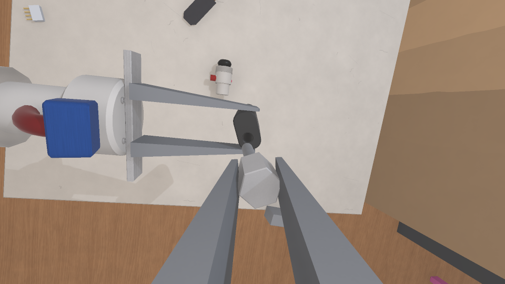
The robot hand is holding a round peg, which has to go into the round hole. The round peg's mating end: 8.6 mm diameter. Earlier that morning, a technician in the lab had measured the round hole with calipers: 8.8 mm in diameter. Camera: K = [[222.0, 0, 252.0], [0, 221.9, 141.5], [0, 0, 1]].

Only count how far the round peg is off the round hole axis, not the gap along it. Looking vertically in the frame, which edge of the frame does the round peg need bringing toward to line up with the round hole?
The top edge
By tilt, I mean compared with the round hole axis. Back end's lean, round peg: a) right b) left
a
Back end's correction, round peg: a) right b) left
b
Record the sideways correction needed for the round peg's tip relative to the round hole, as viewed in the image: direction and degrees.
Right, 6.1°
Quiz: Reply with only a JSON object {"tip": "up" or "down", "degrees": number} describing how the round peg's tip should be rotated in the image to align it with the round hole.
{"tip": "up", "degrees": 2.8}
